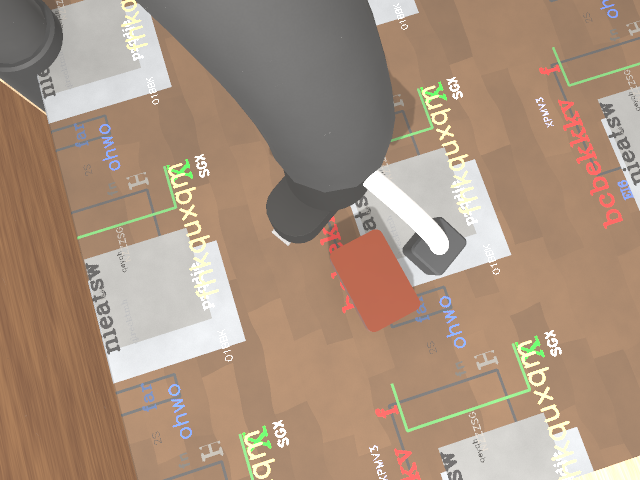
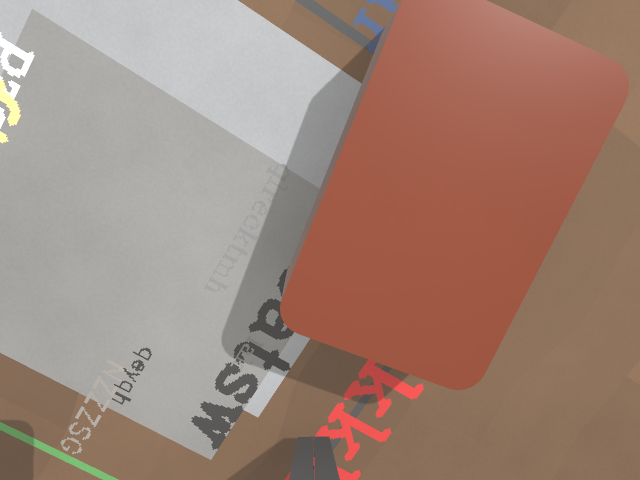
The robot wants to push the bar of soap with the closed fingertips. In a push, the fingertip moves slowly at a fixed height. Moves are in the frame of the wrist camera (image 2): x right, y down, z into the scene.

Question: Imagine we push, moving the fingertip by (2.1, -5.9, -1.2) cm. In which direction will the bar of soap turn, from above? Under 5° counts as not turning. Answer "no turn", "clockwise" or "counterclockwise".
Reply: no turn
